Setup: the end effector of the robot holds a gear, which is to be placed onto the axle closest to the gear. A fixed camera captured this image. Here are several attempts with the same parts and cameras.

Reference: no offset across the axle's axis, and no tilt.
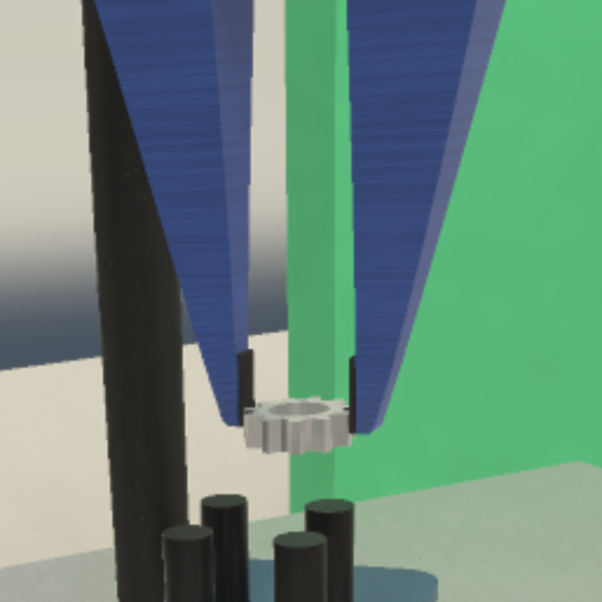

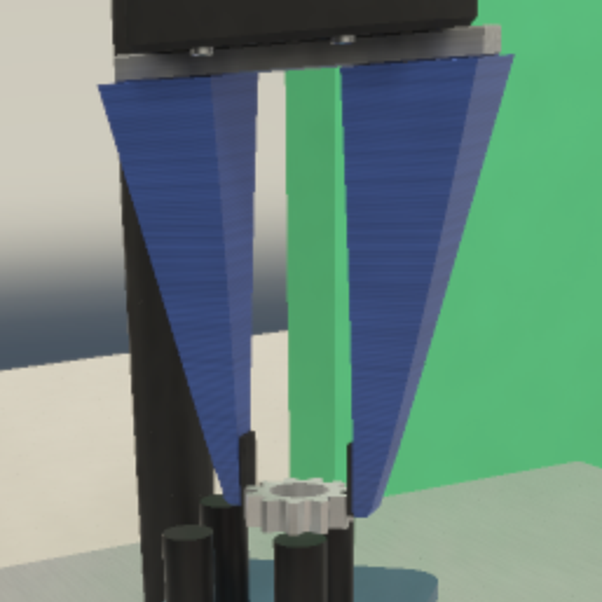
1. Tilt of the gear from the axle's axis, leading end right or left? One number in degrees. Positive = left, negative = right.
1.3

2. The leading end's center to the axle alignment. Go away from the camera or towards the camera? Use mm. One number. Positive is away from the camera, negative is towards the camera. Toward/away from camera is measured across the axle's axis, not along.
0.7
